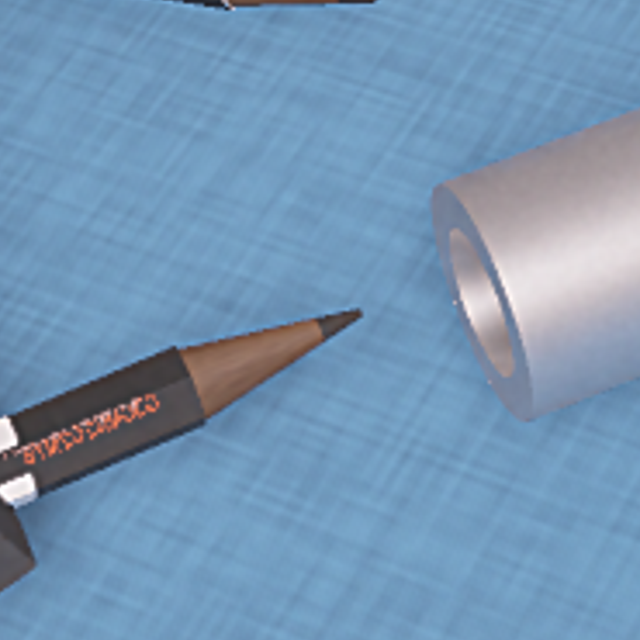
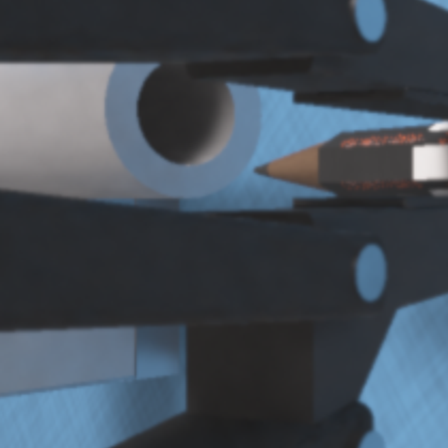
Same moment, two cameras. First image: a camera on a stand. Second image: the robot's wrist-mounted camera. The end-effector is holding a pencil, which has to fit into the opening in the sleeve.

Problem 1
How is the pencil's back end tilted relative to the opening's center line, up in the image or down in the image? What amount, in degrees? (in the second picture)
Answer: 1° up
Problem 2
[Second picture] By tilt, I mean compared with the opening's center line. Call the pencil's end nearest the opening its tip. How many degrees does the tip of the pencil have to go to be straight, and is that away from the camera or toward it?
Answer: 2°, away from the camera
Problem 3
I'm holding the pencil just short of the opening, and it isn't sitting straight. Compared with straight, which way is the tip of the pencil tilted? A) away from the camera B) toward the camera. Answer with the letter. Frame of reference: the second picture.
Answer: B
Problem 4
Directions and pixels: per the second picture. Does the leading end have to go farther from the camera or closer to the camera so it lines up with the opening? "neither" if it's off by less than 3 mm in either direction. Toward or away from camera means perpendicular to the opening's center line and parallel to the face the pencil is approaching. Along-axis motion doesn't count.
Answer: Closer
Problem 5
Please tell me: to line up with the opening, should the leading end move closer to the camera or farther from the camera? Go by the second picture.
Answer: Closer
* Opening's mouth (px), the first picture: (480, 302)
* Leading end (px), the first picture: (361, 312)
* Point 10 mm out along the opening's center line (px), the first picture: (392, 337)
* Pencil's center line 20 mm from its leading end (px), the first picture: (186, 387)
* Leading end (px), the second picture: (255, 170)
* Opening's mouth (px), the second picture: (187, 111)
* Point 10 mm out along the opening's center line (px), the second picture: (223, 108)
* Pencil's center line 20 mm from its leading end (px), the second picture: (343, 165)
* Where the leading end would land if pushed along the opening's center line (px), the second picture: (217, 171)
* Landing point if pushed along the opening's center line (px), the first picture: (451, 277)
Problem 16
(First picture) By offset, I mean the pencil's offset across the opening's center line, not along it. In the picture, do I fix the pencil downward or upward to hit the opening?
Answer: Fix it downward in the picture.
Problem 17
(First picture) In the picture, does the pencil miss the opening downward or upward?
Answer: It misses upward in the picture.
